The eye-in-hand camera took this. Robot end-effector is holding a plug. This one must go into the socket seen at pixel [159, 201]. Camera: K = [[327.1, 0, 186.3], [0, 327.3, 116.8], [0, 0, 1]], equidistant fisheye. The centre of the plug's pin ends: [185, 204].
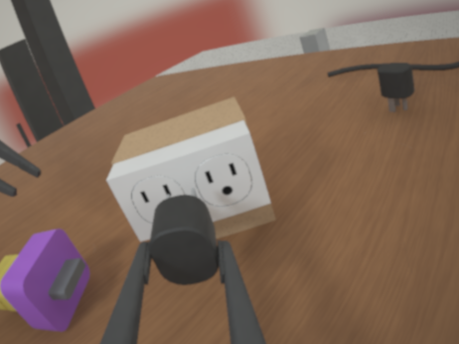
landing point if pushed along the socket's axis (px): [185, 194]
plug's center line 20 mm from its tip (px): [184, 228]

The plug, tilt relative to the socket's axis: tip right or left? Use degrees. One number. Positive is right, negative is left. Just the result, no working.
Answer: 0
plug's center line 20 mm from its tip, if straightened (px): [184, 228]

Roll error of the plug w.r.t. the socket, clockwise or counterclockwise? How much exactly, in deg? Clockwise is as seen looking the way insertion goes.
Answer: 3° clockwise

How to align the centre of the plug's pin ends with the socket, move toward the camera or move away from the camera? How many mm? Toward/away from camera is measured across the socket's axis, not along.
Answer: 5.9 mm away

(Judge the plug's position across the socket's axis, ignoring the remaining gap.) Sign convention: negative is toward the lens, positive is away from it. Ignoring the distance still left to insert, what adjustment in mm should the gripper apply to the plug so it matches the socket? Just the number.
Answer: 5.9

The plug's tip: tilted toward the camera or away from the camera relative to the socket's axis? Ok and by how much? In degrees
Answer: 0°
